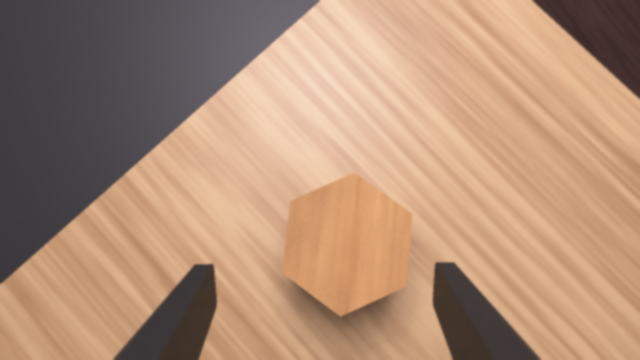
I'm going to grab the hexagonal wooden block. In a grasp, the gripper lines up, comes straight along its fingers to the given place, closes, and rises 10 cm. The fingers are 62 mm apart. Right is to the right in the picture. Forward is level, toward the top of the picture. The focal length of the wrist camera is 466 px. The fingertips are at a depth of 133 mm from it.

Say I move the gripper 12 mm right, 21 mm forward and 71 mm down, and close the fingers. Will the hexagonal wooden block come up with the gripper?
Yes.

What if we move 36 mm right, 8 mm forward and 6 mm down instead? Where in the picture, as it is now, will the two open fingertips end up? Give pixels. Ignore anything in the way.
(340, 256) and (547, 255)

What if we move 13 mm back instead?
(214, 332) and (435, 331)
